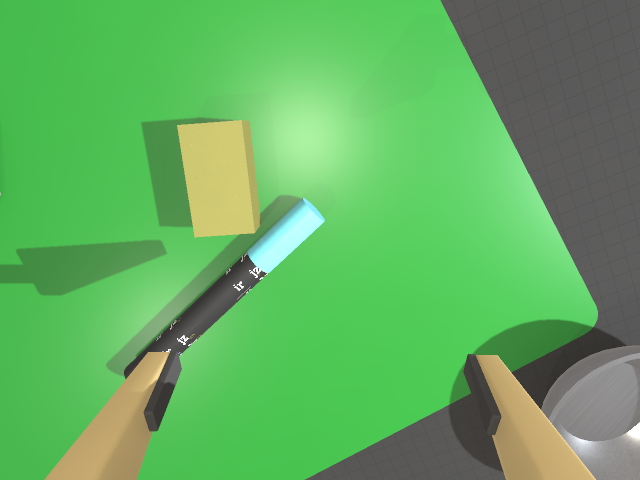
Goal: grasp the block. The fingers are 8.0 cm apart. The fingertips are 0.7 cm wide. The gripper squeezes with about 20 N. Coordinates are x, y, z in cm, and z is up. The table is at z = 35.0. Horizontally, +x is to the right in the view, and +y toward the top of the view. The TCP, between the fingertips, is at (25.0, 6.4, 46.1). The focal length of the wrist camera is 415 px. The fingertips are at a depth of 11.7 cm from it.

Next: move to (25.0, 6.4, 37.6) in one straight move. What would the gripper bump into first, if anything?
Nothing
